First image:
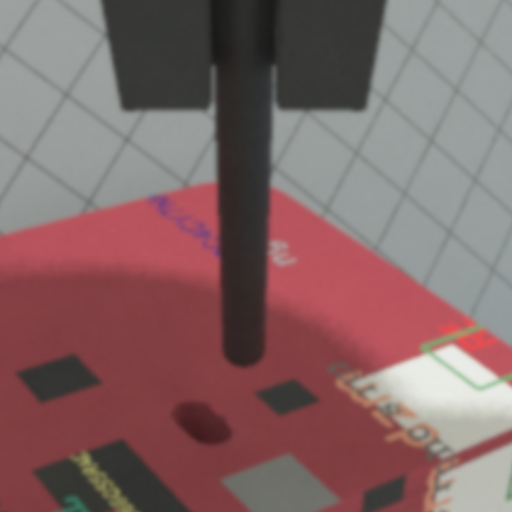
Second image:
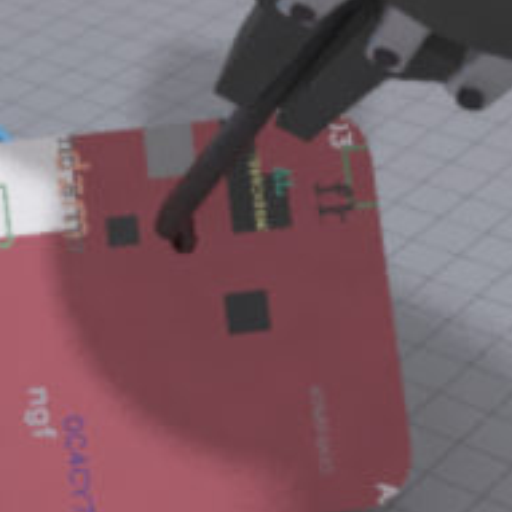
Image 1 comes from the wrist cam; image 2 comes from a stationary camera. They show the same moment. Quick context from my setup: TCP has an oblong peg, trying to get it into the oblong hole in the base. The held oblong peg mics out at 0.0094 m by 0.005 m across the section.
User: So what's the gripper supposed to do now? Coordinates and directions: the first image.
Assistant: Swing the oblong peg's rear end 30° to the far side, pivoting on its tip. Twist it 33° counterclockwise, as seen from its rear end. Shift the oblong peg 5 mm left and 1 mm to the near side. Then push it straight in.
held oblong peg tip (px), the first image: (243, 333)
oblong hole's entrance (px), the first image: (201, 421)
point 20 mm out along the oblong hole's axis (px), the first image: (204, 278)
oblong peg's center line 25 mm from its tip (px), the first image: (243, 214)
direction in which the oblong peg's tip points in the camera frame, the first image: [0.00, 0.43, 0.90]
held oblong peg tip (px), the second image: (168, 220)
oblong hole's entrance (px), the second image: (182, 230)
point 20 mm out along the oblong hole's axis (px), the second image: (197, 227)
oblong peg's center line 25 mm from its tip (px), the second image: (217, 158)
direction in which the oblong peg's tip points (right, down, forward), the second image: [-0.32, 0.59, 0.74]
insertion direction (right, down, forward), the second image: [-0.08, 0.20, 0.98]
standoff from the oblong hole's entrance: 12 mm
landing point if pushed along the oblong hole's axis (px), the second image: (160, 222)
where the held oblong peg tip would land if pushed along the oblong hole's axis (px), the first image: (240, 419)

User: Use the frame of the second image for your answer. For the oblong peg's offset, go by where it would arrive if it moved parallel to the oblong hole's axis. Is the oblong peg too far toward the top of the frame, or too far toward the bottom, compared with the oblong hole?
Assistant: Too far toward the top

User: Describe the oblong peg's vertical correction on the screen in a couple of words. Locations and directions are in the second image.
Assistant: Move it down
